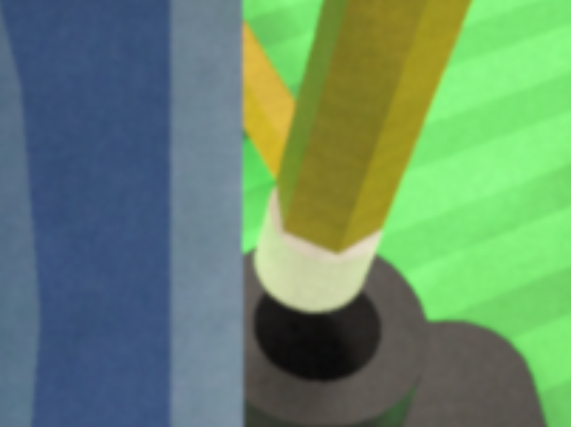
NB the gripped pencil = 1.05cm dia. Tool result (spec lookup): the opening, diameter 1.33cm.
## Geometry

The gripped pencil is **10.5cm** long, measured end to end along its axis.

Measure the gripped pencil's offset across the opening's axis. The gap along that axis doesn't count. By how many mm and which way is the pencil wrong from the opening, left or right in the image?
1.9 mm left
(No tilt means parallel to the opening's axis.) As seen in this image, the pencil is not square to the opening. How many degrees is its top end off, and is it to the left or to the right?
4 degrees, to the right
